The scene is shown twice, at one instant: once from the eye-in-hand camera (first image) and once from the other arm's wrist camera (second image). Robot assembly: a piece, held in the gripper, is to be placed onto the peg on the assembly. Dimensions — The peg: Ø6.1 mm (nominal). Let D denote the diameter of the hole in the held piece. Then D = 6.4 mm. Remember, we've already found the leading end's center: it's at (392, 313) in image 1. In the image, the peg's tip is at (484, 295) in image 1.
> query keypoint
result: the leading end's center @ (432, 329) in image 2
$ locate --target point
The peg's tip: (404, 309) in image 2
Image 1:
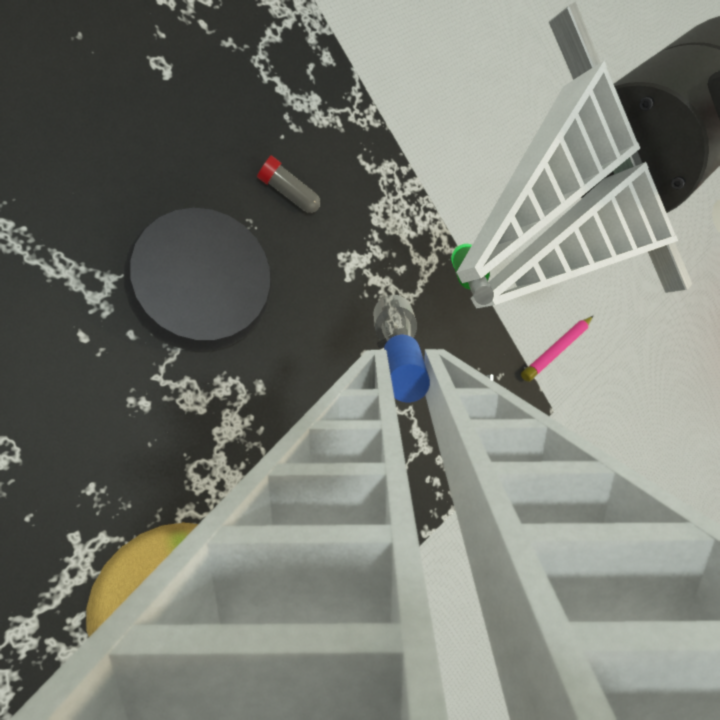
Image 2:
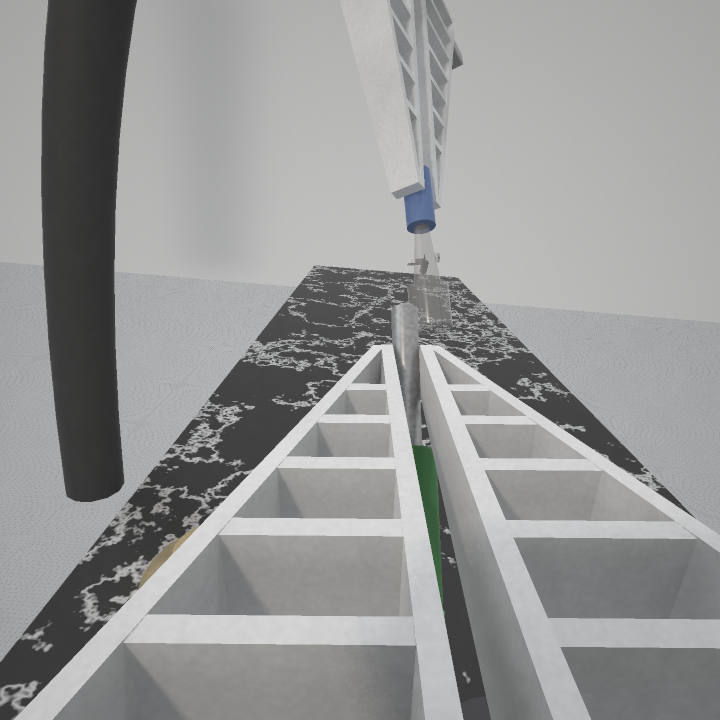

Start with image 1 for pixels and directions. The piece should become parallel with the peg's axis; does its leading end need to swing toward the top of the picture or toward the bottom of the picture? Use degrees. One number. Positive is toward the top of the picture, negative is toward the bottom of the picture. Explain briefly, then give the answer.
Leading end at (392, 313)
50 mm back along its center line: (408, 380)
If it were straight, that would be at (379, 377)
The difference has a component of 2.1 px toward the bottom of the picture
At about 4.3 px/mm, that's 2.1 / 4.3 = 0.5 mm
Its tail end leans asin(0.5 / 50) = 1° that way, so its leading end points toward the top of the picture
Answer: -1

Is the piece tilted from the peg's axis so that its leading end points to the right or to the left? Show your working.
Leading end at (392, 313)
50 mm back along its center line: (408, 380)
If it were straight, that would be at (379, 377)
The difference has a component of 29.0 px to the right
At about 4.7 px/mm, that's 29.0 / 4.7 = 6.2 mm
Its tail end leans asin(6.2 / 50) = 7° that way, so its leading end points to the left
Answer: Left

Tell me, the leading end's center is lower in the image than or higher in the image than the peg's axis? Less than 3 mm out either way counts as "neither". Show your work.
Leading end at (392, 313), peg at (484, 295)
Gap along the axis ≈ 6.0 mm
Pushed straight on, it lands at (394, 308)
Its miss has a component of 15.6 px toward the bottom of the picture
Scale that way ≈ 3.09 px/mm
Offset = 15.6 / 3.09 = 5.0 mm
Answer: Lower

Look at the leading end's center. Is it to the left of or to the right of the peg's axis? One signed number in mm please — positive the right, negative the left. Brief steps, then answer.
Leading end at (392, 313), peg at (484, 295)
Gap along the axis ≈ 6.0 mm
Pushed straight on, it lands at (394, 308)
Its miss has a component of 89.1 px to the left
Scale that way ≈ 3.2 px/mm
Offset = 89.1 / 3.2 = 27.8 mm
Answer: -27.8
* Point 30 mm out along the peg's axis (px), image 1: (497, 323)
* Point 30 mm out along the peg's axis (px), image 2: (401, 202)
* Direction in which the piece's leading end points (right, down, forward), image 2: [0.07, 0.97, -0.23]
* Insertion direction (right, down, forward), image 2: [-0.01, 0.95, -0.33]
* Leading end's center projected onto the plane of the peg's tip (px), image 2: (432, 348)

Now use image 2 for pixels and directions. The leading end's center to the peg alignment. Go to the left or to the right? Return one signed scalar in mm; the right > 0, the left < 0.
-6.9
